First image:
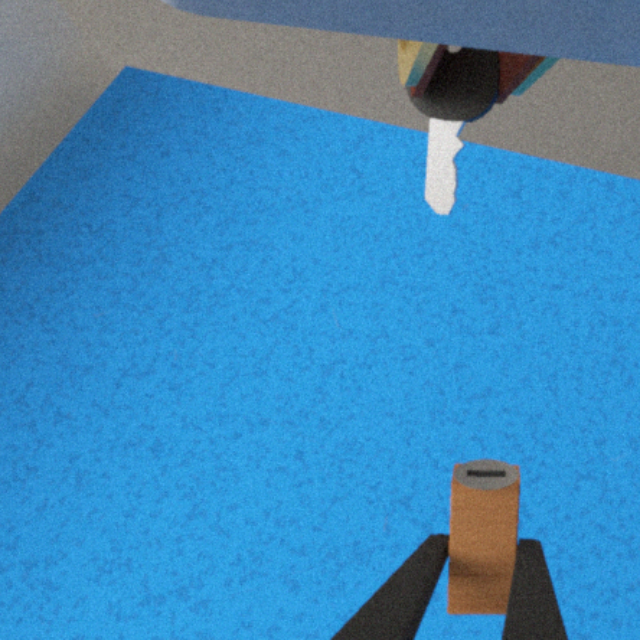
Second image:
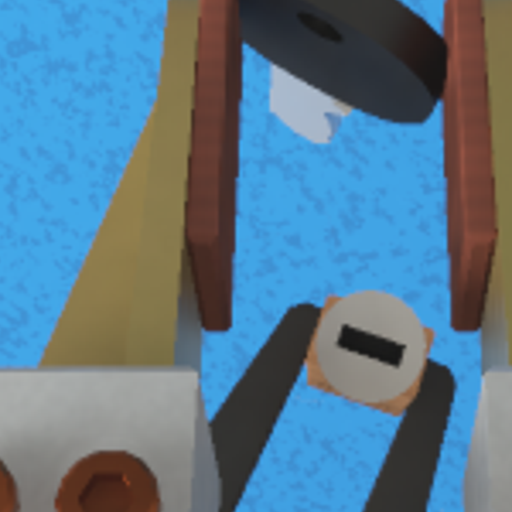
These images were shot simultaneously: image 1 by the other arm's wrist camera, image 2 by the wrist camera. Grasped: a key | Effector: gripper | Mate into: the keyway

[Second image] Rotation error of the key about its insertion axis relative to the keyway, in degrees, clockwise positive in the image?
+10
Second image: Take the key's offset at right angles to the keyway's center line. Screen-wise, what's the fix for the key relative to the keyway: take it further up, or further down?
Take it further down on the screen.
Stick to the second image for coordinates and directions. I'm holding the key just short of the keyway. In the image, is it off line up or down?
up
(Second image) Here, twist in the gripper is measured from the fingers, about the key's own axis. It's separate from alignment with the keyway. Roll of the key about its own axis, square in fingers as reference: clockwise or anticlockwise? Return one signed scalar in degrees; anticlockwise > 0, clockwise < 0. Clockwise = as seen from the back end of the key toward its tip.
-29
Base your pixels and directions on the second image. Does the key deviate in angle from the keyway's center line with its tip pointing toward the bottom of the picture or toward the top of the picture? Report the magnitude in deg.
Up, 1°
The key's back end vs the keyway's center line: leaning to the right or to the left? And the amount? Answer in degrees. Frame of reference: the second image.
Right, 2°
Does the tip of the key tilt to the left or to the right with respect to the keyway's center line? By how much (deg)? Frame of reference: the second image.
Left, 2°
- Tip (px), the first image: (443, 213)
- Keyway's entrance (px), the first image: (486, 473)
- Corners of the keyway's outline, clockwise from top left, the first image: (467, 470), (506, 471), (506, 477), (466, 476)
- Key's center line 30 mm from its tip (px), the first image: (453, 75)
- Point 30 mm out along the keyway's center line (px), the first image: (492, 342)
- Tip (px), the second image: (312, 126)
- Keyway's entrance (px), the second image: (370, 345)
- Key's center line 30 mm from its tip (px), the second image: (327, 33)
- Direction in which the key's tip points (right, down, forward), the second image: [-0.06, 0.32, 0.94]
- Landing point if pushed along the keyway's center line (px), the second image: (310, 235)
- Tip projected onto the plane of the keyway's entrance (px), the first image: (437, 450)
